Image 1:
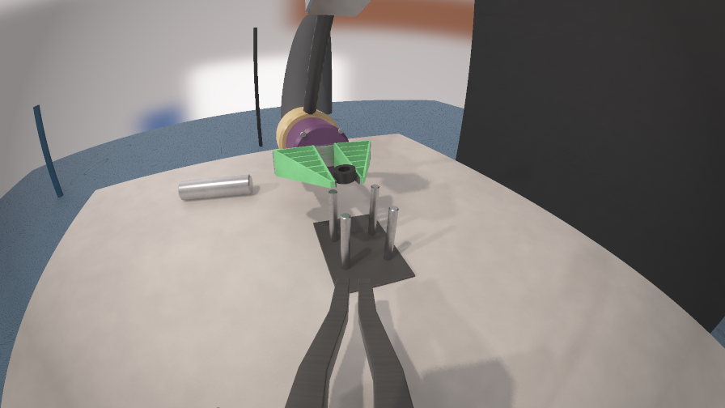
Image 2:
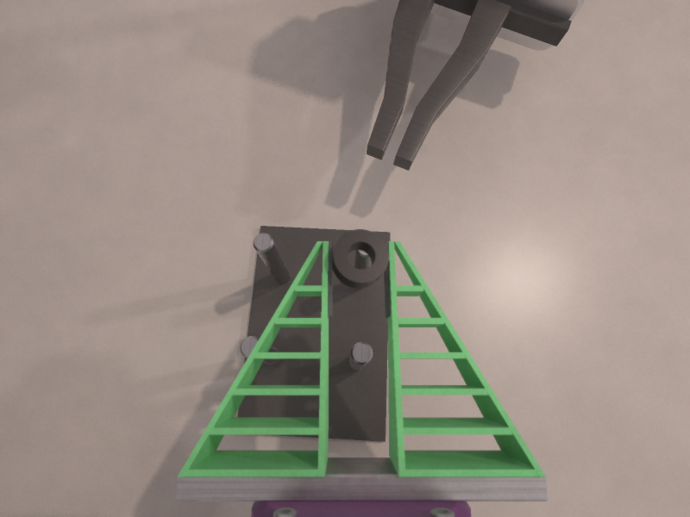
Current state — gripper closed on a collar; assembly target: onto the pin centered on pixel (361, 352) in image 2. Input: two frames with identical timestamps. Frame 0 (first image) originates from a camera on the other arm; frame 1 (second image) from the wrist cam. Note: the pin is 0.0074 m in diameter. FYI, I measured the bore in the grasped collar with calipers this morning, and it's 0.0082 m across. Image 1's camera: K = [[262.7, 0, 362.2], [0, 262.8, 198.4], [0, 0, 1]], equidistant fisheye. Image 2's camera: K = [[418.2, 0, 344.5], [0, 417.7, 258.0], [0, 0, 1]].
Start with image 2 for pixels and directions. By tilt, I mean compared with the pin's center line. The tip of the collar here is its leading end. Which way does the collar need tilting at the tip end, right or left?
Right
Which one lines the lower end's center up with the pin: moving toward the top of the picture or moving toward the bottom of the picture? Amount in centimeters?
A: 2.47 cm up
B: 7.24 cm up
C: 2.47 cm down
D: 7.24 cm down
C
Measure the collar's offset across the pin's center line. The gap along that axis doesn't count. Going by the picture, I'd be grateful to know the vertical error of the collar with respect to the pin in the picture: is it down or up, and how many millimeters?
Up, 24.7 mm
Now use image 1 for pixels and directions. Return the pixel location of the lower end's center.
(345, 179)
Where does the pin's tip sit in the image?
(332, 191)
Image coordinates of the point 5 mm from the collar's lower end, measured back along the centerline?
(344, 172)
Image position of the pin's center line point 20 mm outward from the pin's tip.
(332, 168)
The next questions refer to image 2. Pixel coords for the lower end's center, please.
(357, 263)
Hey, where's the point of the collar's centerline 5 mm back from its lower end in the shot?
(360, 258)
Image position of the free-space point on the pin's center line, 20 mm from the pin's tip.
(364, 347)
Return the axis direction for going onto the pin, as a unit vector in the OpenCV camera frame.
[0.00, 0.29, 0.96]
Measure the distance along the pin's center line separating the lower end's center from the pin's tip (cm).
2.17
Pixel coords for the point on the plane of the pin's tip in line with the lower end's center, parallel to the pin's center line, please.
(356, 280)
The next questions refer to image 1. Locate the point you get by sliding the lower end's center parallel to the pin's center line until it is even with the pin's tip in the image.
(344, 205)
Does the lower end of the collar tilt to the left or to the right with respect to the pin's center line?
right
